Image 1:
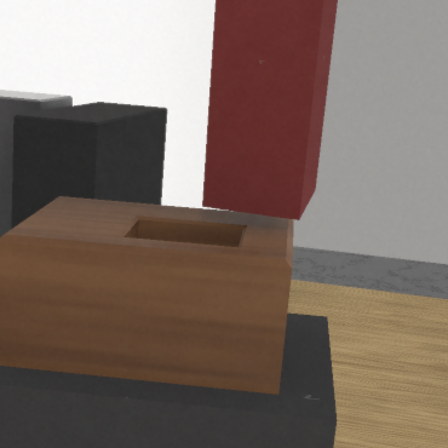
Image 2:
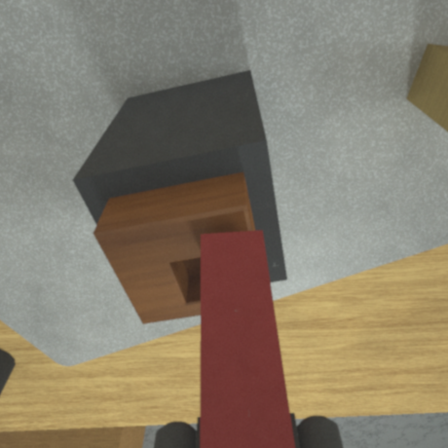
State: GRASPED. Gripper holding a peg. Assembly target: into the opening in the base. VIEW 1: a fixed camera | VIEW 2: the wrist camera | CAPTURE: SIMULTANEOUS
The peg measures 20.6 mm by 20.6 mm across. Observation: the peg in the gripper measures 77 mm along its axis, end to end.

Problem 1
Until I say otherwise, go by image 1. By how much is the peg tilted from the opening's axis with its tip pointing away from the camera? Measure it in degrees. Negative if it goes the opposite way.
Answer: 10
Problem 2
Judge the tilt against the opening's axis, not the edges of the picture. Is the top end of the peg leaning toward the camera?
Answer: Yes
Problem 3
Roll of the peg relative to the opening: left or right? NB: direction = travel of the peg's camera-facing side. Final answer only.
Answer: left
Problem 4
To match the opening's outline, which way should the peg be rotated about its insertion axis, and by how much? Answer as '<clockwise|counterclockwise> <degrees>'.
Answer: counterclockwise 9
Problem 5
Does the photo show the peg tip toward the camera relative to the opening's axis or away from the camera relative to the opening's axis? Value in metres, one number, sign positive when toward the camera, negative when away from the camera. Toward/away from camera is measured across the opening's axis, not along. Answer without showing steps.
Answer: -0.015
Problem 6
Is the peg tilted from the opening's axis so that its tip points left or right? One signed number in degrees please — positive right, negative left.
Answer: 1
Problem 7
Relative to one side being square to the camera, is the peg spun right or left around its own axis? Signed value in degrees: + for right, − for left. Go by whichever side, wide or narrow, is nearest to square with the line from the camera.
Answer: -10
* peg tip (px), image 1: (260, 198)
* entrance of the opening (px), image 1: (185, 230)
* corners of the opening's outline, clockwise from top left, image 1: (138, 216), (243, 225), (237, 246), (121, 236)
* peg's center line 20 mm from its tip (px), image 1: (268, 105)
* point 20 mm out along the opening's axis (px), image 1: (192, 131)
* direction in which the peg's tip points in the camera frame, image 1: [-0.04, 0.88, 0.47]
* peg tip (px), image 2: (232, 252)
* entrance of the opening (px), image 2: (205, 280)
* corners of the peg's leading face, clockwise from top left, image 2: (200, 234), (262, 230), (261, 269), (206, 272)
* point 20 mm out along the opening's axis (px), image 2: (203, 318)
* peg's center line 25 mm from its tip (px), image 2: (237, 312)
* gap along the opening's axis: 0.006 m
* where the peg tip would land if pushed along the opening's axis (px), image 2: (232, 243)
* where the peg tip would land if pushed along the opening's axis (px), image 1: (257, 223)
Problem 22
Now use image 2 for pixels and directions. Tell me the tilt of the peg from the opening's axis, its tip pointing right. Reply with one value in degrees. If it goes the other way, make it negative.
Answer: -2
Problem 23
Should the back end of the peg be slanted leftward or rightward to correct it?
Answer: It should be slanted leftward.
